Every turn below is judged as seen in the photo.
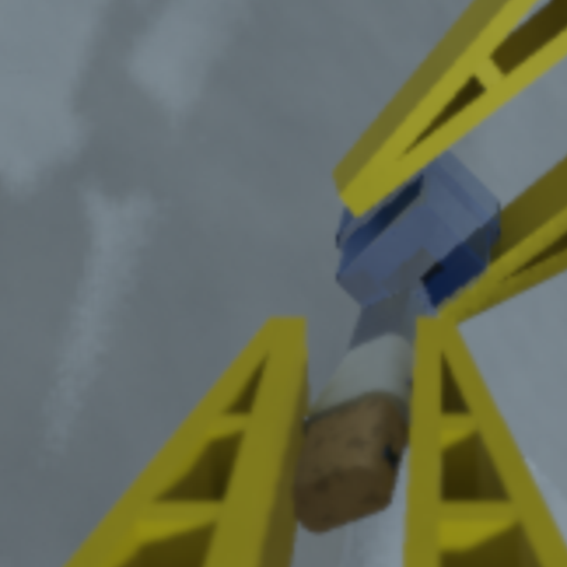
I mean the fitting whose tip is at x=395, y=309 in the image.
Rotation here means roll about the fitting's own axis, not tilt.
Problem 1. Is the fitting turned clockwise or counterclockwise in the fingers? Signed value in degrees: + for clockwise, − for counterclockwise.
-31

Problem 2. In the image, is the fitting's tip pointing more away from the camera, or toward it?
away
